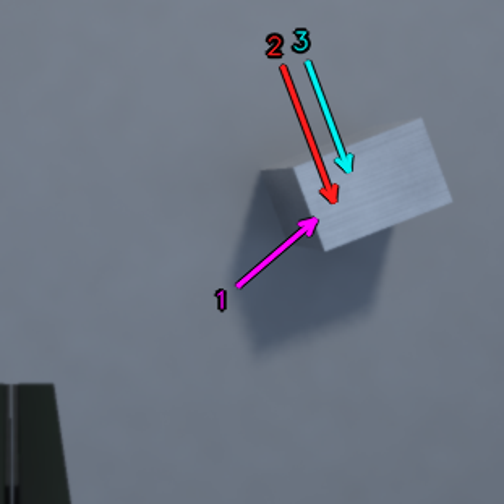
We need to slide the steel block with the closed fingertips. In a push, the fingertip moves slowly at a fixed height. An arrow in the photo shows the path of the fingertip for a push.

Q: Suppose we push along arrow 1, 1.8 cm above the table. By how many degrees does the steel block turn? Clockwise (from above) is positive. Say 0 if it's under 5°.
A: 0
